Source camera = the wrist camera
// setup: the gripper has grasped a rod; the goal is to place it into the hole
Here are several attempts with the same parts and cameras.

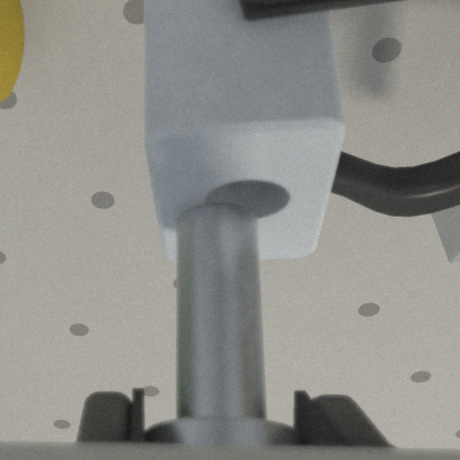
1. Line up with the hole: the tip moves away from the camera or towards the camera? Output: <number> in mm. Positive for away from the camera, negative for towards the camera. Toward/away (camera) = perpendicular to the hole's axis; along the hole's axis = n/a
-5.2
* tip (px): [216, 220]
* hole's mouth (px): [246, 200]
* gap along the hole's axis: 0.2 mm

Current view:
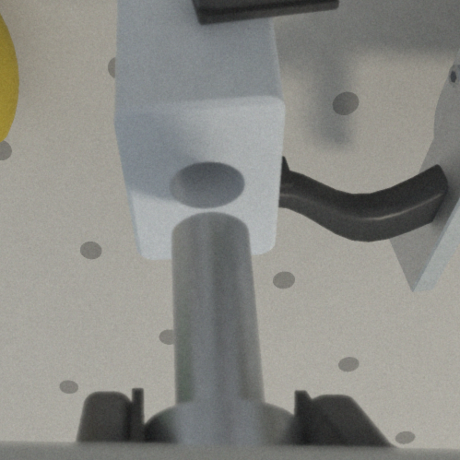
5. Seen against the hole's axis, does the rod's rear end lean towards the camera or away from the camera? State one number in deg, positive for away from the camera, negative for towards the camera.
0
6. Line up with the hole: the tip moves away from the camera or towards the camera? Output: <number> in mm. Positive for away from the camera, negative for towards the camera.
0.0
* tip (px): [209, 232]
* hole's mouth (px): [207, 186]
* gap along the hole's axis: 9.5 mm

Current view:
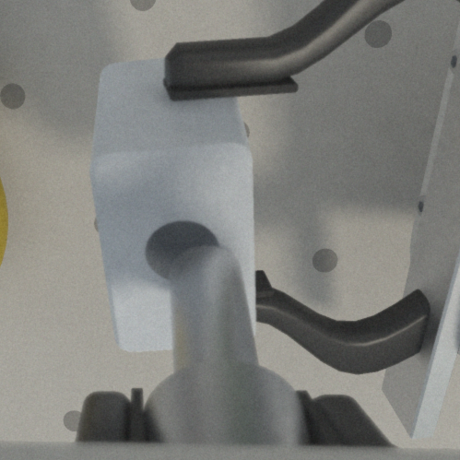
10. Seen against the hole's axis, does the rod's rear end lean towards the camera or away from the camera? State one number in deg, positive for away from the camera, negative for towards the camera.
0
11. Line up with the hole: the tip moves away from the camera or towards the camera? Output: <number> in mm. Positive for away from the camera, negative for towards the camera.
-4.5
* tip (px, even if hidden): [205, 273]
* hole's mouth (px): [182, 251]
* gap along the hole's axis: 0.5 mm

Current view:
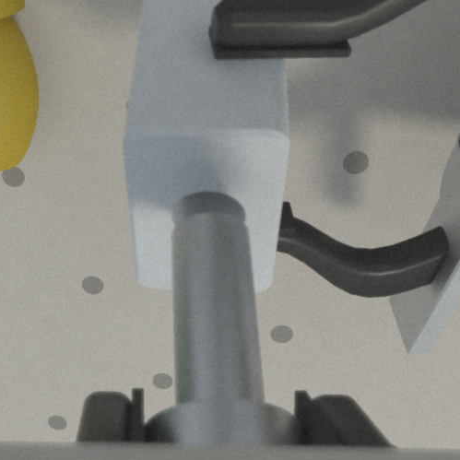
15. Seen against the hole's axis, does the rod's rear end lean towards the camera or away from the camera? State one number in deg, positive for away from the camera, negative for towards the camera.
+5
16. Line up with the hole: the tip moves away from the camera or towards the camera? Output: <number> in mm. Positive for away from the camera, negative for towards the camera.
+4.3
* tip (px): [209, 232]
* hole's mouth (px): [208, 216]
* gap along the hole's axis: 7.1 mm
